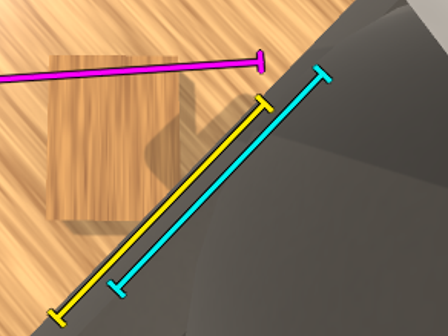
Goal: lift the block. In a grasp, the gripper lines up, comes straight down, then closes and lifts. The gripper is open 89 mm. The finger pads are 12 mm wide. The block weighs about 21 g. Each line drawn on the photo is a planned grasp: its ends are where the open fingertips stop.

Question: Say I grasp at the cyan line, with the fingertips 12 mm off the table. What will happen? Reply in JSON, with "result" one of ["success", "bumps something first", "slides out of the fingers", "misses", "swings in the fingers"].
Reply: {"result": "slides out of the fingers"}
